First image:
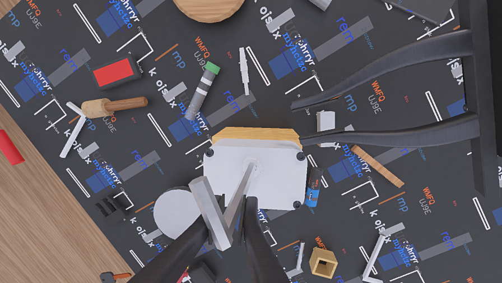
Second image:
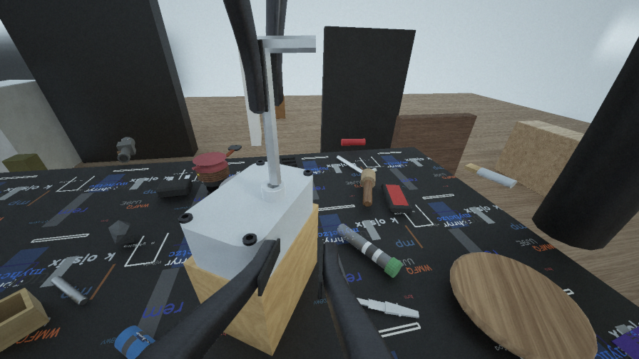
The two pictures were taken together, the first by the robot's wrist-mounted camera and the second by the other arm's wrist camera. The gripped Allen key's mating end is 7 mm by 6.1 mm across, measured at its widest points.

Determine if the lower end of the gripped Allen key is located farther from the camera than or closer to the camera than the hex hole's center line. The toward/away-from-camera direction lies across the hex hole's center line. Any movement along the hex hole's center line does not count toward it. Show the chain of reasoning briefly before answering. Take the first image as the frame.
The first image: tip at (251, 166), hex hole at (251, 168)
The second image: tip at (275, 183), hex hole at (273, 184)
Let g be the gap along the axis, d the offset away from the first image's camera, and s the offset to the right in the first image
s ≈ -0.2 mm
In the first image it looks -1.4 mm out along the axis: 0.34 g + 0.94 d = -1.4
In the second image it looks 0.6 mm out along the axis: 0.85 g + 0.37 d - 0.39 s = 0.6
Solving: g = 1.5 mm, d = -2.0 mm
Answer: closer

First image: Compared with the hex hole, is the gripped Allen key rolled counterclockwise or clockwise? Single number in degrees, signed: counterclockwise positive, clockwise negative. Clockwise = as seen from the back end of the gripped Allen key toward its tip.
20

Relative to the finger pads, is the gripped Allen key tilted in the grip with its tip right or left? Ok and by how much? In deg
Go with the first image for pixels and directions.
right, 7 degrees

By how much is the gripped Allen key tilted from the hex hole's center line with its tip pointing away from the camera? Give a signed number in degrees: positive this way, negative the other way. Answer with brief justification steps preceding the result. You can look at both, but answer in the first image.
Tip at (251, 166)
50 mm back along its center line: (235, 204)
If it were straight, that would be at (244, 199)
The difference has a component of 7.8 px farther from the camera
At about 1.83 px/mm, that's 7.8 / 1.83 = 4.3 mm
Its back end leans asin(4.3 / 50) = 5° that way, so its tip points closer to the camera
Answer: -5
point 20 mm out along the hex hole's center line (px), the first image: (249, 178)
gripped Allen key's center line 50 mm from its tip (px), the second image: (266, 95)
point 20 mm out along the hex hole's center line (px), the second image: (270, 154)
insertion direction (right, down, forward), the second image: [-0.03, 0.85, 0.52]
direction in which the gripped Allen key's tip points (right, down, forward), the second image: [0.01, 0.91, 0.42]
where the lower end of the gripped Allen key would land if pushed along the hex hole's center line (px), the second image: (275, 185)
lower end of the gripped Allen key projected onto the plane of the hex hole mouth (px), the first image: (252, 165)
